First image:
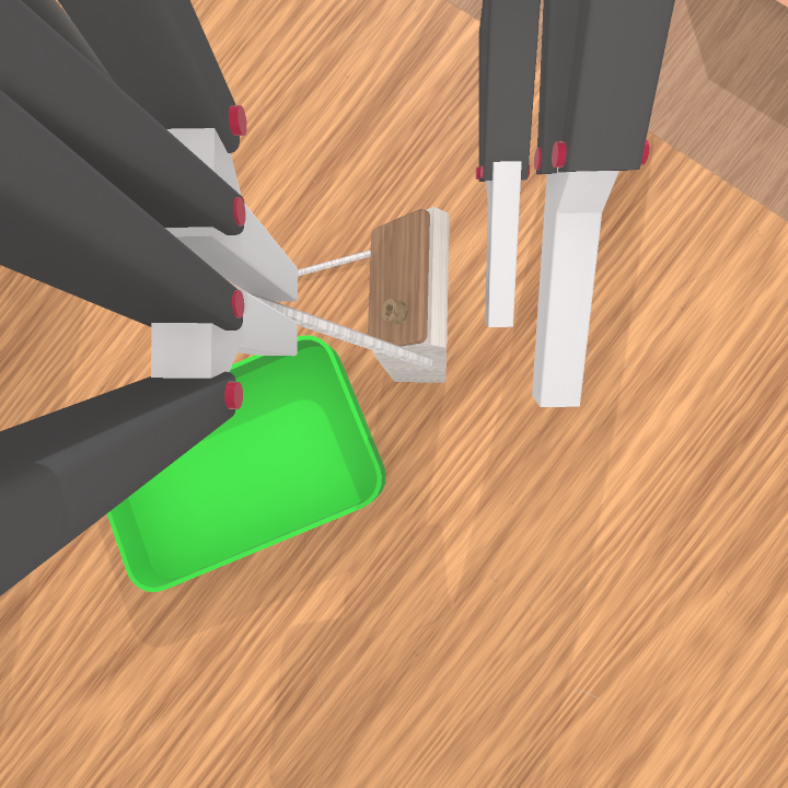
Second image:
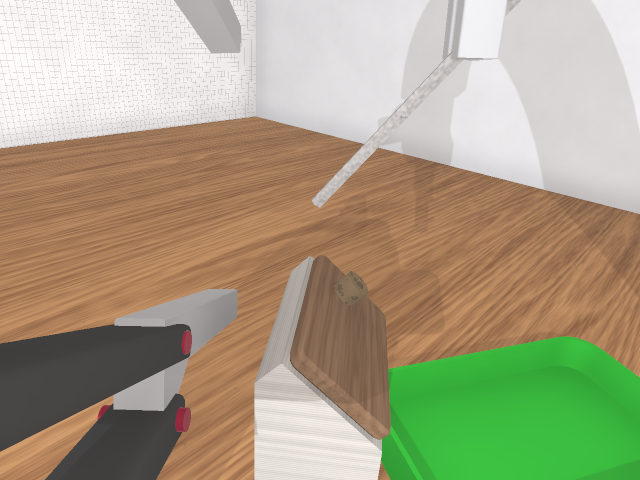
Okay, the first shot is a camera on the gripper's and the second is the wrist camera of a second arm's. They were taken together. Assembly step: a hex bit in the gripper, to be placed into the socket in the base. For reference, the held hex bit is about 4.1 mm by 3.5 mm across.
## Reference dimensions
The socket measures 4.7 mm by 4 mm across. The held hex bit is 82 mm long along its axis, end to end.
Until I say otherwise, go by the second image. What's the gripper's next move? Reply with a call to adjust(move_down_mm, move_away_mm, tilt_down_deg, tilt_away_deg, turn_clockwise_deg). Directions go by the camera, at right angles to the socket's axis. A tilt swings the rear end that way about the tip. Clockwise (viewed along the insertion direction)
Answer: adjust(27.3, -15.0, 4, 7, -2)
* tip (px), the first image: (428, 363)
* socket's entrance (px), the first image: (388, 310)
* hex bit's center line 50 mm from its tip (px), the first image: (316, 323)
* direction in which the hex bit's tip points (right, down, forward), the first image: [0.67, 0.18, 0.72]
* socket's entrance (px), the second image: (358, 282)
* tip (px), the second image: (316, 203)
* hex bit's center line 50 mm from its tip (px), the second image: (430, 83)
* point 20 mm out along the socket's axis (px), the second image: (412, 242)
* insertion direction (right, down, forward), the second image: [-0.72, 0.60, 0.36]
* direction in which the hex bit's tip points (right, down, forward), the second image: [-0.63, 0.62, 0.46]
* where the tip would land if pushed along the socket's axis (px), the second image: (315, 204)
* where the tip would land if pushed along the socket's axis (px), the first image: (429, 363)
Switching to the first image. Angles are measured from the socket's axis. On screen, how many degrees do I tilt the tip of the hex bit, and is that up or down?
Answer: 7°, up
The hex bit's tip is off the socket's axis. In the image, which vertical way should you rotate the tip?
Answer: Up
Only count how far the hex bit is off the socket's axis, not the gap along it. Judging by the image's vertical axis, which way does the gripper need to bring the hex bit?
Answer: Up
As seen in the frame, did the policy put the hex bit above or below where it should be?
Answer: Below
